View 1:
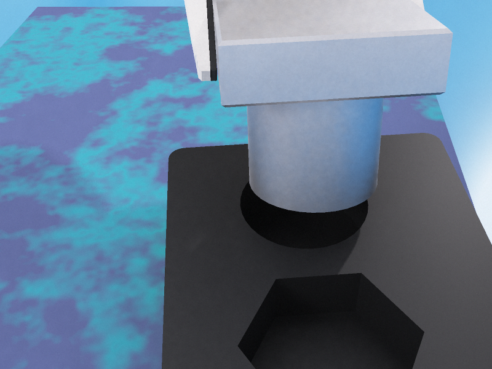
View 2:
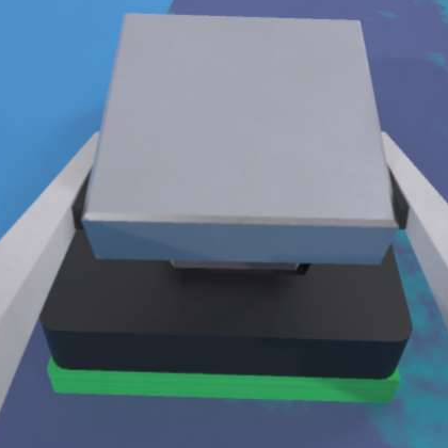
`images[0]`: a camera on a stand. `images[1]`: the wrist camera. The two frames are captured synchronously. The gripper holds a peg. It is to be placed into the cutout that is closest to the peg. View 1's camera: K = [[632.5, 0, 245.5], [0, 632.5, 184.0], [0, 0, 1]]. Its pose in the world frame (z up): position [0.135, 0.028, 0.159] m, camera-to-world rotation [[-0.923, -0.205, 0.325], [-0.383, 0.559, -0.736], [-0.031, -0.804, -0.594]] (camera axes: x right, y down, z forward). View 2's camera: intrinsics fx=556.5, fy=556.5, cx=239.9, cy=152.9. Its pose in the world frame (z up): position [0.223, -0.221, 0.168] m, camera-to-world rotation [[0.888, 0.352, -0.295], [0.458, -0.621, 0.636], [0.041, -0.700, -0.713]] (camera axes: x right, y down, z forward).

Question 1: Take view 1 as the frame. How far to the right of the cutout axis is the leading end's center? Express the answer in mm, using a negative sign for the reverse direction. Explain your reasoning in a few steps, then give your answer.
Leading end at x=312, y=179, cutout at x=303, y=201
Gap along the axis ≈ 7.2 mm
Pushed straight in, it lands at x=311, y=195
Its miss has a component of 7.6 px to the right
Scale that way ≈ 3.03 px/mm
Offset = 7.6 / 3.03 = 2.5 mm
Answer: 2.5
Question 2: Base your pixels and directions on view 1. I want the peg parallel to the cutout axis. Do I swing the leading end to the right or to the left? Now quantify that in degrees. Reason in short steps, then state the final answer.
Leading end at x=312, y=179
50 mm back along its center line: x=315, y=26
If it were straight, that would be at x=321, y=41
The difference has a component of 6.1 px to the left
At about 3.6 px/mm, that's 6.1 / 3.6 = 1.7 mm
Its rear end leans asin(1.7 / 50) = 2° that way, so its leading end points to the right
Answer: 2° left
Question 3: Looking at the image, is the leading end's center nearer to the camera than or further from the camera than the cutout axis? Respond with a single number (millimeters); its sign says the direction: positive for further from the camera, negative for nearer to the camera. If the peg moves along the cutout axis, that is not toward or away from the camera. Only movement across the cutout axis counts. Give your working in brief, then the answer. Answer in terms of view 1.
View 1: leading end at x=312, y=179, cutout at x=303, y=201
View 2: leading end at x=235, y=231, cutout at x=244, y=241
Let g be the gap along the axis, d the offset away from view 1's camera, and s the offset to the right in view 1
s ≈ 2.5 mm
In view 1 it looks 7.3 mm out along the axis: 0.73 g + 0.69 d - 0.01 s = 7.3
In view 2 it looks 2.6 mm out along the axis: 0.66 g - 0.75 d + 0.1 s = 2.6
Solving: g = 7.1 mm, d = 3.1 mm
Answer: 3.1
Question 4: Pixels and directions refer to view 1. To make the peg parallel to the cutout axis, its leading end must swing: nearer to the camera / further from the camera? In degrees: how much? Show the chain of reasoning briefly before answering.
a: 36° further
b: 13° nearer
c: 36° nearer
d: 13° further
Leading end at x=312, y=179
50 mm back along its center line: x=315, y=26
If it were straight, that would be at x=321, y=41
The difference has a component of 19.3 px further from the camera
At about 1.76 px/mm, that's 19.3 / 1.76 = 11.0 mm
Its rear end leans asin(11.0 / 50) = 13° that way, so its leading end points nearer to the camera
Answer: d
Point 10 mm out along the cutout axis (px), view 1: x=304, y=178
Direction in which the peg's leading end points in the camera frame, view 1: [0.03, 0.87, 0.49]
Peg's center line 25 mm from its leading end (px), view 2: x=237, y=183
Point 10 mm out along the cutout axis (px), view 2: x=246, y=218
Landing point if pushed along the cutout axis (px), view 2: x=234, y=247
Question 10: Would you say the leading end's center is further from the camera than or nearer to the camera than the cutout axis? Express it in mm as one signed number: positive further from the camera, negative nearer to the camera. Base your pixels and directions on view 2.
-2.7
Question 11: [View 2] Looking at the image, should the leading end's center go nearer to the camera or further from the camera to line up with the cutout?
Further
